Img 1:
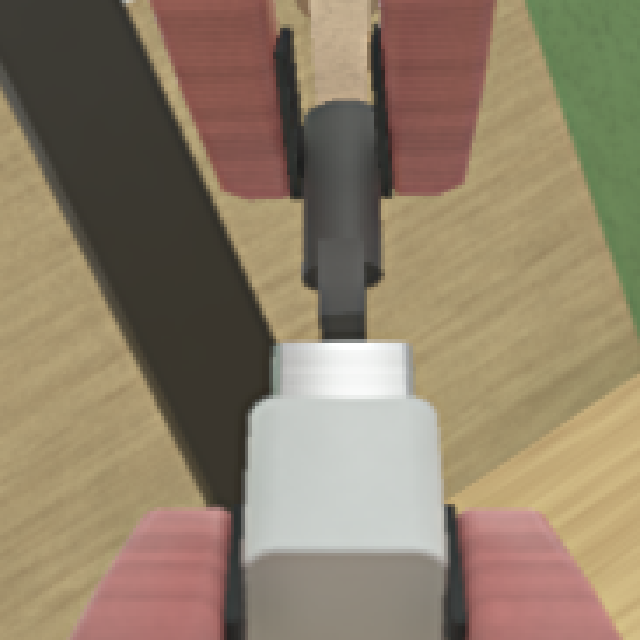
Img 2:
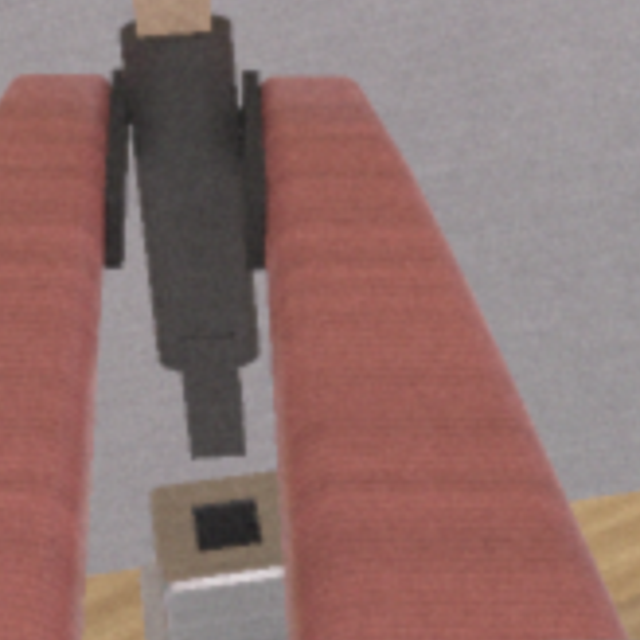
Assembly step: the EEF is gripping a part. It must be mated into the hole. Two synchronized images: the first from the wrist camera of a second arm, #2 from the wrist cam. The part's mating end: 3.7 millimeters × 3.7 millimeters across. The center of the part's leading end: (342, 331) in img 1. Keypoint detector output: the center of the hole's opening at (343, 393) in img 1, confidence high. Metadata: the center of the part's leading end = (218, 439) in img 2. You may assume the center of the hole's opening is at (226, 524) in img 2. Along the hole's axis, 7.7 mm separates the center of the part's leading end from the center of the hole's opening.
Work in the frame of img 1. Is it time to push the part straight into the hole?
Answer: Not yet. Roll the part 5° anticlockwise, as seen from its back end. Then push it straight in.
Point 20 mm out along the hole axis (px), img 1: (342, 242)
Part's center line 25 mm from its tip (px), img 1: (341, 160)
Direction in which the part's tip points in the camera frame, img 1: [0.00, 0.67, -0.75]
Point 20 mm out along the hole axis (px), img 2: (203, 297)
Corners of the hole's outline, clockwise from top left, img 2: (194, 507), (252, 499), (260, 541), (200, 550)
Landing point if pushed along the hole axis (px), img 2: (227, 523)
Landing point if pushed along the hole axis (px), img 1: (343, 393)
